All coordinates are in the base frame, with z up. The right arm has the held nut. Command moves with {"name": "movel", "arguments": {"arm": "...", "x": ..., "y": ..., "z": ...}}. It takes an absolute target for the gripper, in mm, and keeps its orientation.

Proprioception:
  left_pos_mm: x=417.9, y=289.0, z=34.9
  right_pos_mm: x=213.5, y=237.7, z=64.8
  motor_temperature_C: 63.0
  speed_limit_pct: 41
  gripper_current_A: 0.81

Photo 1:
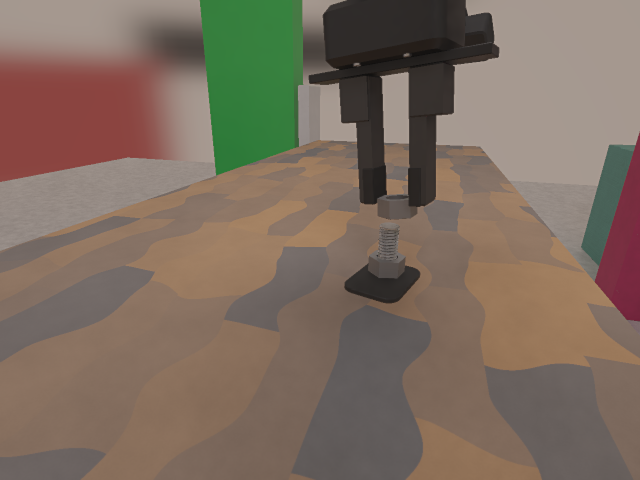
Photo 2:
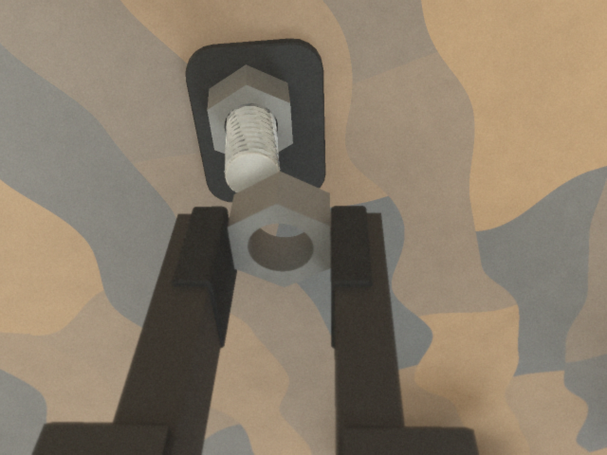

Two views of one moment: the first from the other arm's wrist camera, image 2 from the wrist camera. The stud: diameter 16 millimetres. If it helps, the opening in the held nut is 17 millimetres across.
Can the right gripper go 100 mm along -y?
{"name": "movel", "arguments": {"arm": "right", "x": 213.5, "y": 137.7, "z": 64.8}}
